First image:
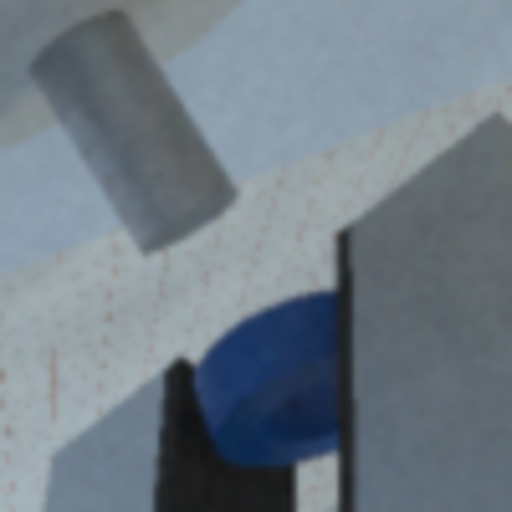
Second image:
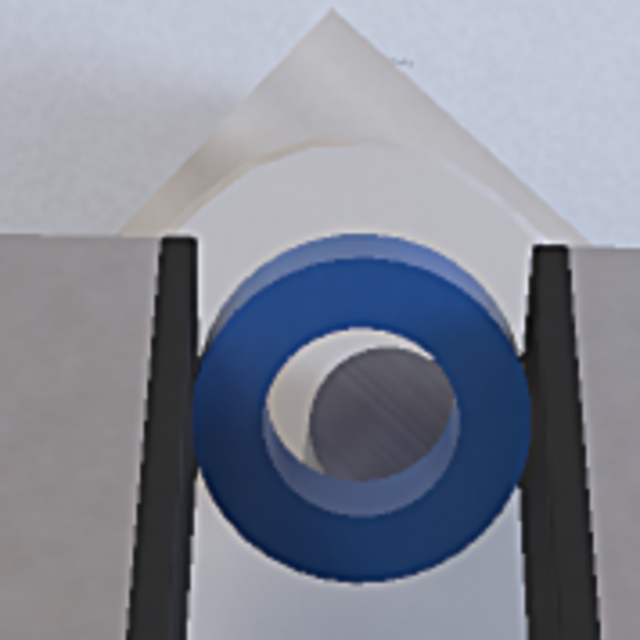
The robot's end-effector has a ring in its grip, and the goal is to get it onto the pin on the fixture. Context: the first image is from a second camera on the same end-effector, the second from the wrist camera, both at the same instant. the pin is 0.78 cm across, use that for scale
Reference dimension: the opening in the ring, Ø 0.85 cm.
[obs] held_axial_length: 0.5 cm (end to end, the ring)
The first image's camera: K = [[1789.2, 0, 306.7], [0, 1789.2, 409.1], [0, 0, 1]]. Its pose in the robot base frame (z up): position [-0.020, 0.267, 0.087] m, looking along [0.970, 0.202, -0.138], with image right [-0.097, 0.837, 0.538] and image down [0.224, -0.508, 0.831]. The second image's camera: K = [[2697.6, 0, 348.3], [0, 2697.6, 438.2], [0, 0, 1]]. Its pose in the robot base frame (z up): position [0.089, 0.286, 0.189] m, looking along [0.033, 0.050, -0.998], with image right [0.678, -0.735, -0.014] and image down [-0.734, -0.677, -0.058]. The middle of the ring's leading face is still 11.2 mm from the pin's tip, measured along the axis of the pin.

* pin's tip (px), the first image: [190, 223]
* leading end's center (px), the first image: [297, 347]
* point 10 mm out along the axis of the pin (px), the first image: [268, 347]
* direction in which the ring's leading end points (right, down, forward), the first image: [-0.32, -0.85, 0.41]
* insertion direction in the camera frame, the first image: [-0.53, -0.85, 0.07]
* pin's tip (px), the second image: [388, 425]
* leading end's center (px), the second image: [360, 392]
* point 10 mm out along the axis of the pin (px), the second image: [399, 399]
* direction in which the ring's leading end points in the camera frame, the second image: [-0.01, -0.29, 0.96]
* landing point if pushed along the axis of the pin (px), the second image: [351, 421]
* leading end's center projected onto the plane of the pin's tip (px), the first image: [210, 208]

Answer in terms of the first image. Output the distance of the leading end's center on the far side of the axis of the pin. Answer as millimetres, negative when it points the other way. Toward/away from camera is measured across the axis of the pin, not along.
-0.8

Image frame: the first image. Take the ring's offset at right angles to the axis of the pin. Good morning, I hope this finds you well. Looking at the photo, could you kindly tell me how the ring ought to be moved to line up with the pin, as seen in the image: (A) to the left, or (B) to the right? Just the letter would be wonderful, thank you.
A

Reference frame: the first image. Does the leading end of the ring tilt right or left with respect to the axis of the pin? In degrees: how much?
10.3° right

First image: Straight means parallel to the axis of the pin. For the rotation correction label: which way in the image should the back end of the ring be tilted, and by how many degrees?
Right, 10.3°

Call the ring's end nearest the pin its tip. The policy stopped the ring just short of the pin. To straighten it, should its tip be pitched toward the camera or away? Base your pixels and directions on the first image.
Its tip should be pitched toward the camera.

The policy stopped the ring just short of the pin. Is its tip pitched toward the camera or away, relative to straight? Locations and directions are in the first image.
Its tip is pitched away from the camera.

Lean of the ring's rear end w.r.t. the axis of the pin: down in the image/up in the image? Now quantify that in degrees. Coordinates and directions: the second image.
23.4° down

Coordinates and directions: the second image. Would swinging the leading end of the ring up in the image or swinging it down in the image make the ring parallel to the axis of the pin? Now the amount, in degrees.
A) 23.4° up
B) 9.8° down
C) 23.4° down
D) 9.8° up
C

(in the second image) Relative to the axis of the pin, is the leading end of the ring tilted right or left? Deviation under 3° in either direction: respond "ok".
ok

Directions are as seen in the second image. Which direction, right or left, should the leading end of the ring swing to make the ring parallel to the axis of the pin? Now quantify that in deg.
1.5° left
